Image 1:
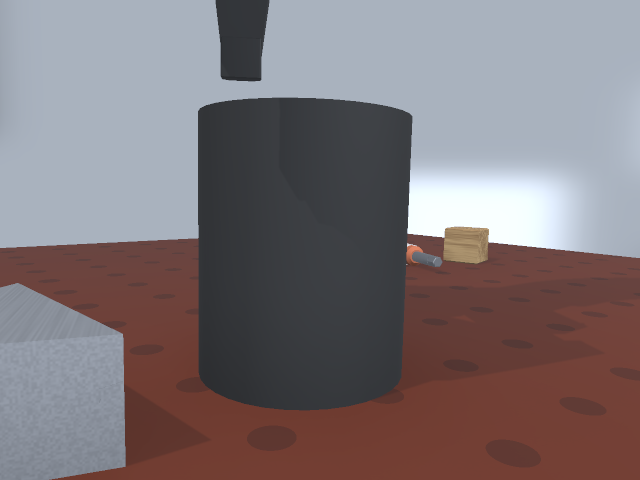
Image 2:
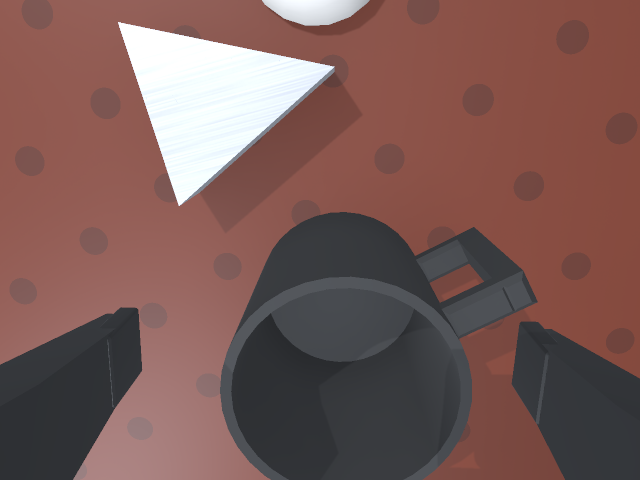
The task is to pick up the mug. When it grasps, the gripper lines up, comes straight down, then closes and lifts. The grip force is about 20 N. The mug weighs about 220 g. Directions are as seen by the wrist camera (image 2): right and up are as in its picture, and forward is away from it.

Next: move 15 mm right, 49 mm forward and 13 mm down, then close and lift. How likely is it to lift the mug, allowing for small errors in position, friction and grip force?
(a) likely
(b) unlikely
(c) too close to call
c

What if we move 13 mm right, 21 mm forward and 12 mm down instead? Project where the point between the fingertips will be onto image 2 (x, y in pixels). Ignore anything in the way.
(369, 372)

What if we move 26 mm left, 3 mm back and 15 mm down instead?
(222, 410)

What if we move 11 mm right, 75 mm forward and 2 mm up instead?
(352, 304)

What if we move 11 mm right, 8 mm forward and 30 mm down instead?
(367, 452)

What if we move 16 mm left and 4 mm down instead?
(263, 361)

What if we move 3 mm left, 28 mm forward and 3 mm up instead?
(316, 317)

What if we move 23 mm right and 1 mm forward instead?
(415, 347)
